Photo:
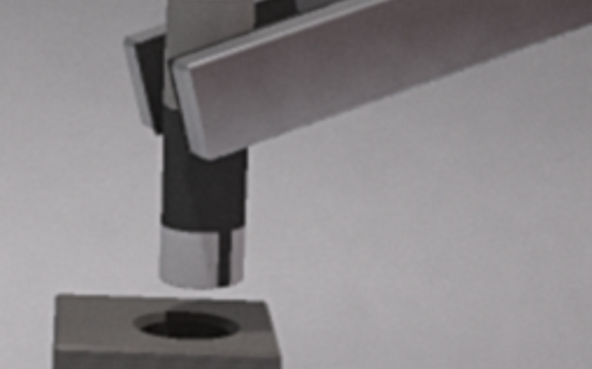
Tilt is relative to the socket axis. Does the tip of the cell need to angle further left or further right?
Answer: Further left
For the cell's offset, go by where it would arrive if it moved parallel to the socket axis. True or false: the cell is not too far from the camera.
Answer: False
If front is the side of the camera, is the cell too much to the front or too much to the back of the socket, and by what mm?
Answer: Too much to the back, 6.0 mm.
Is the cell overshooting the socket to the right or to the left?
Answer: right
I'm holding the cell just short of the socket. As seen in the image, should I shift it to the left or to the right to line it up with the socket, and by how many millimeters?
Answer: To the left, 2.0 mm
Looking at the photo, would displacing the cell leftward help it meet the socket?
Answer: Yes
